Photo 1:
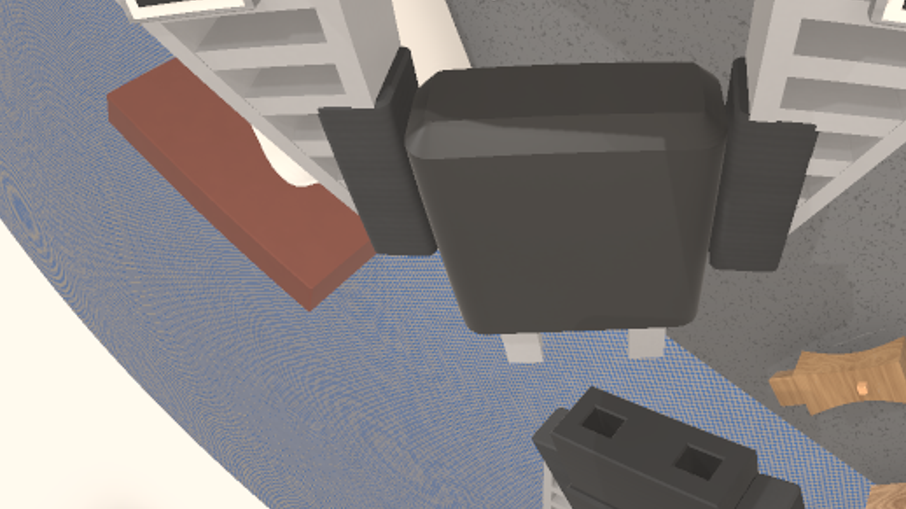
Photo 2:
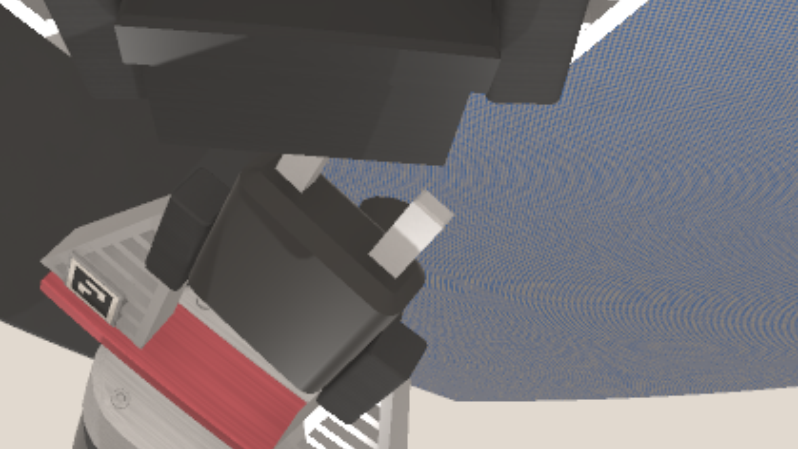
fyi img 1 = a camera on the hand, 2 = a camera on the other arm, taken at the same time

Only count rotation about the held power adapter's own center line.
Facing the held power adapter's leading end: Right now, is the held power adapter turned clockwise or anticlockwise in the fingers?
Clockwise
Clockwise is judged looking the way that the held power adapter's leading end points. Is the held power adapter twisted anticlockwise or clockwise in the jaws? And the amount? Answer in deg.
5.8 degrees anticlockwise
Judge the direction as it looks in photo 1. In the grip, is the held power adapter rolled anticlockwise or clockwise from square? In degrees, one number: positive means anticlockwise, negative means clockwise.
5.8
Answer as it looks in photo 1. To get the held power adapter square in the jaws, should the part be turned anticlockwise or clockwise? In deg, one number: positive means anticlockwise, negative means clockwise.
-5.8
